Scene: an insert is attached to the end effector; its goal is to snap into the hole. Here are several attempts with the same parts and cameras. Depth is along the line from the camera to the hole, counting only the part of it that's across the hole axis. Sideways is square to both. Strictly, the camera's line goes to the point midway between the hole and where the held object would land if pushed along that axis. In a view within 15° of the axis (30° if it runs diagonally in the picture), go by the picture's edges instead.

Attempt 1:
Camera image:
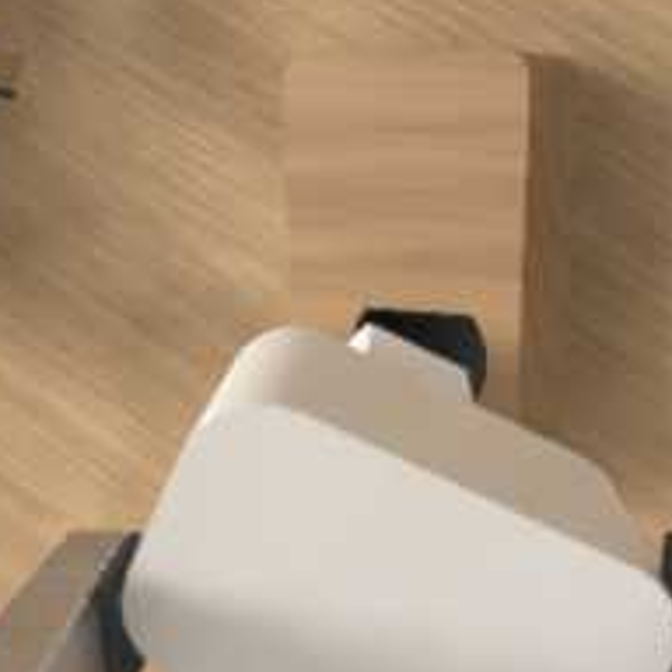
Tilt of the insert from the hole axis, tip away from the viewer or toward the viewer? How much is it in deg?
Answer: 20° away

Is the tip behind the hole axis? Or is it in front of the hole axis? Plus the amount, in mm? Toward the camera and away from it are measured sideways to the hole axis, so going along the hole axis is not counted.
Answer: 1.9 mm in front
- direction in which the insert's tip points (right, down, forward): [0.00, -0.36, 0.93]

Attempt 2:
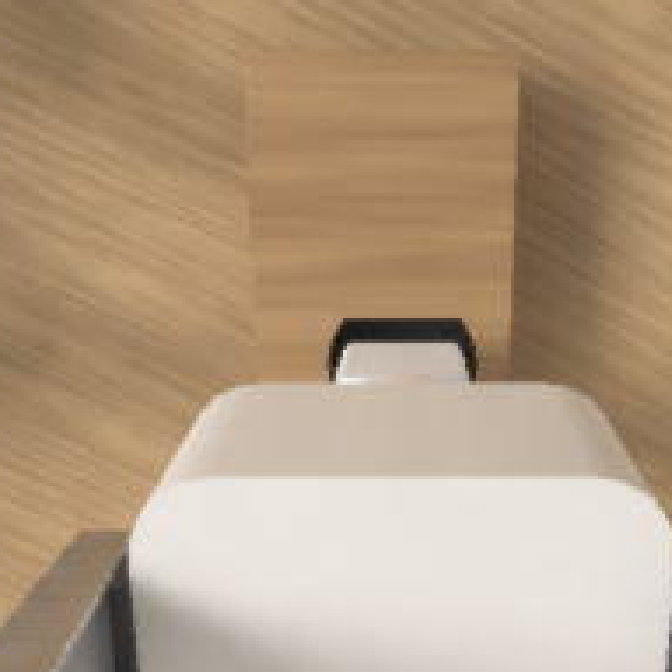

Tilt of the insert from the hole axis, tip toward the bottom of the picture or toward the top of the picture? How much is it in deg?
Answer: 0°

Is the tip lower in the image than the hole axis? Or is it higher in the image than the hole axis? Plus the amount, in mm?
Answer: 0.0 mm
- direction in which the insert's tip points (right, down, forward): [0.00, -0.36, 0.93]
